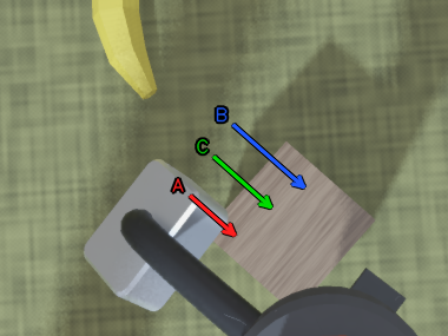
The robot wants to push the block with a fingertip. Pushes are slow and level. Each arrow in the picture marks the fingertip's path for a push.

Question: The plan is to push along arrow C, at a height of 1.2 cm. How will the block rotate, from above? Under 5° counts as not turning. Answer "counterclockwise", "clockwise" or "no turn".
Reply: no turn
